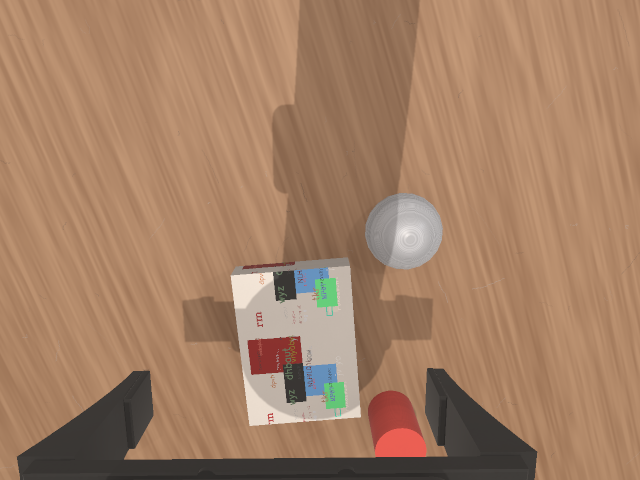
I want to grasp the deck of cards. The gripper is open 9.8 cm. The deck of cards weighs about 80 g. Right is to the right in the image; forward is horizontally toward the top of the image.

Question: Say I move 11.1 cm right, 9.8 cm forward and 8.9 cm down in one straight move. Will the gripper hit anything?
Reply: No

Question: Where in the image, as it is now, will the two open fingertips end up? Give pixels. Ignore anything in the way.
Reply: (422, 115) and (622, 114)

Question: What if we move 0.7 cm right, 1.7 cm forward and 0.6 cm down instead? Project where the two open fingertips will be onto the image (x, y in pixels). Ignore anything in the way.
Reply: (172, 340) and (443, 338)
